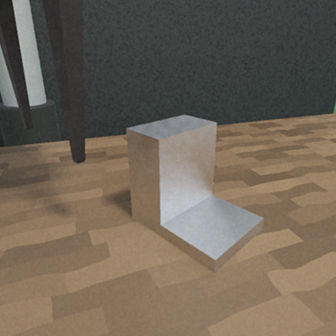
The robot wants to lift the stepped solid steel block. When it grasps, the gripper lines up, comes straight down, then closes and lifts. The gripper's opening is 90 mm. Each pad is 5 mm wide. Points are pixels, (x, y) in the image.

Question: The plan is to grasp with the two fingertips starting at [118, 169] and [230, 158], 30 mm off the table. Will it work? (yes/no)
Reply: no
